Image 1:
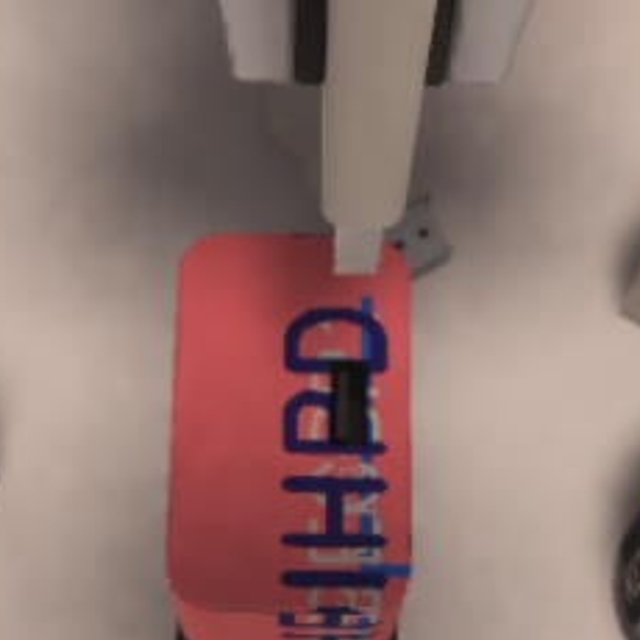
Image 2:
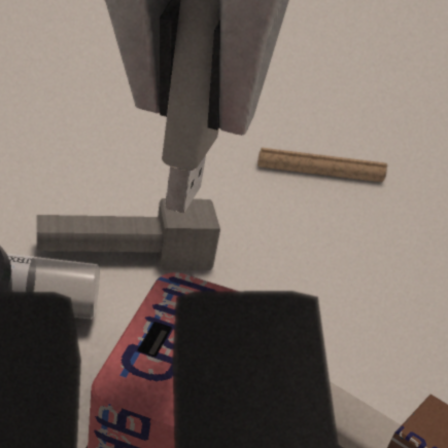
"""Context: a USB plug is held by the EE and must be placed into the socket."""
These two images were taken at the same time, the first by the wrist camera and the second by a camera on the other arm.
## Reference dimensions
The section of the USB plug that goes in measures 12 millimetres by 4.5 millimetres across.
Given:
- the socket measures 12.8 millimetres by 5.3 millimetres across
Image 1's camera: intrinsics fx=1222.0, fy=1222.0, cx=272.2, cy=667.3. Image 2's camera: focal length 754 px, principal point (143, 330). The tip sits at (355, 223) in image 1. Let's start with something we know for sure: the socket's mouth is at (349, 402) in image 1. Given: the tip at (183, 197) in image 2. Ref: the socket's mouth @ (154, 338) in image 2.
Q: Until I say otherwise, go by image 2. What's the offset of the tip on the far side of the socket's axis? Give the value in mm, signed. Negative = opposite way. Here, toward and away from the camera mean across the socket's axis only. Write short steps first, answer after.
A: Image 2: tip at (183, 197), socket at (154, 338)
Image 1: tip at (355, 223), socket at (349, 402)
Let g be the gap along the axis, d the offset away from image 2's camera, and s the offset to the right in image 2
s ≈ 1.9 mm
In image 2 it looks 31.7 mm out along the axis: 0.73 g + 0.68 d = 31.7
In image 1 it looks 17.9 mm out along the axis: 0.44 g - 0.84 d - 0.32 s = 17.9
Solving: g = 43.0 mm, d = 0.5 mm
Answer: 0.5
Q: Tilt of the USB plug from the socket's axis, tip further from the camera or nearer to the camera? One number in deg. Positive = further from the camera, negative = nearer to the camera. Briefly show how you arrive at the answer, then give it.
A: Tip at (183, 197)
30 mm back along its center line: (202, 66)
If it were straight, that would be at (202, 66)
The difference has a component of 0.6 px nearer to the camera
At about 2.14 px/mm, that's 0.6 / 2.14 = 0.3 mm
Its upper end leans asin(0.3 / 30) = 1° that way, so its tip points further from the camera
Answer: 1
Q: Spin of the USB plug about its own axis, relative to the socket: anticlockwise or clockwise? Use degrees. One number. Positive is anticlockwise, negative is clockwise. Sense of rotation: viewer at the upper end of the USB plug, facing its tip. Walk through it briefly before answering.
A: Across its tip, its midline runs from (173, 194) to (192, 200)
Matched to the socket, that would run from (173, 194) to (192, 200)
So it's rolled about 0°
Answer: 0
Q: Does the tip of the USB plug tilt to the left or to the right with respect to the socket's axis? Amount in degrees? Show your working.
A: Tip at (183, 197)
30 mm back along its center line: (202, 66)
If it were straight, that would be at (202, 66)
The difference has a component of 0.4 px to the right
At about 5.18 px/mm, that's 0.4 / 5.18 = 0.1 mm
Its upper end leans asin(0.1 / 30) = 0° that way
Answer: 0°
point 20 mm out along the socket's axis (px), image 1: (358, 328)
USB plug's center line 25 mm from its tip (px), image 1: (372, 41)
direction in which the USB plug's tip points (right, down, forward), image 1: [0.01, 0.25, 0.97]
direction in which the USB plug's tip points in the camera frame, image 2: [-0.09, 0.72, 0.69]
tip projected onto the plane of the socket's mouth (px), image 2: (162, 338)
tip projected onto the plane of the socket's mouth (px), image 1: (336, 409)
